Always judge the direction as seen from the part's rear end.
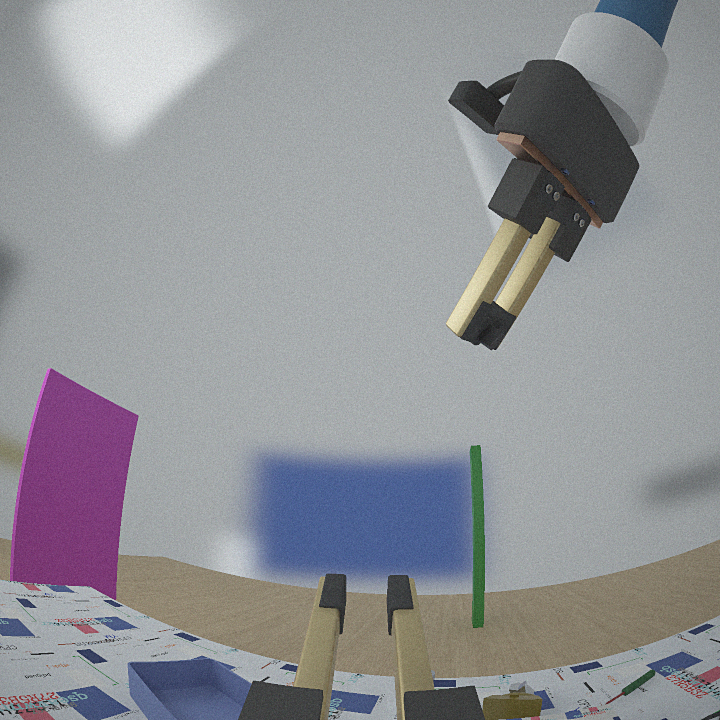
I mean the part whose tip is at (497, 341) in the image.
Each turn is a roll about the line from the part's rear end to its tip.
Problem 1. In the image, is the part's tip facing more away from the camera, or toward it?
Toward
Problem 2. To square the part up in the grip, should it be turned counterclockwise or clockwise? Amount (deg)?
30 deg clockwise
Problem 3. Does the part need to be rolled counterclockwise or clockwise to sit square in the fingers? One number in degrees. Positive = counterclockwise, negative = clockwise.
-30
